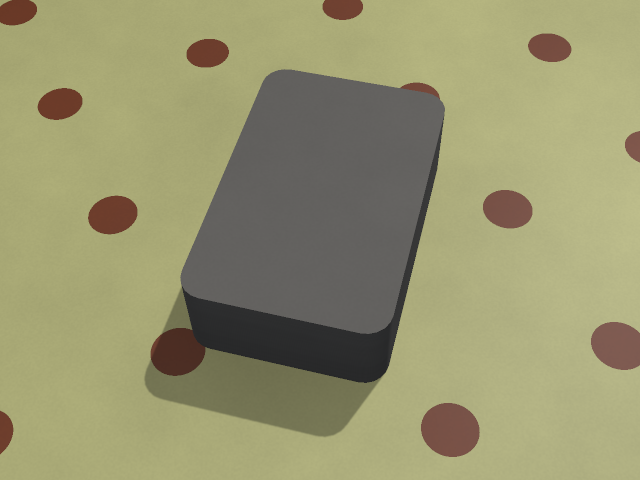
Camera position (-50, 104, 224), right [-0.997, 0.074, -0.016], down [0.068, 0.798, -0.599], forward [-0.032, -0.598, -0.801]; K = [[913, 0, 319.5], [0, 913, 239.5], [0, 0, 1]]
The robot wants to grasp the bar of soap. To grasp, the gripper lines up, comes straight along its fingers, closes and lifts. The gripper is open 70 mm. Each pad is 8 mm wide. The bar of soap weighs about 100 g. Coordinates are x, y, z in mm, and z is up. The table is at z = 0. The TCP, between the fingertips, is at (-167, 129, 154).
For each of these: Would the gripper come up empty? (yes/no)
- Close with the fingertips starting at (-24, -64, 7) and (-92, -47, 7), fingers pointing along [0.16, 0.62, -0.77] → no
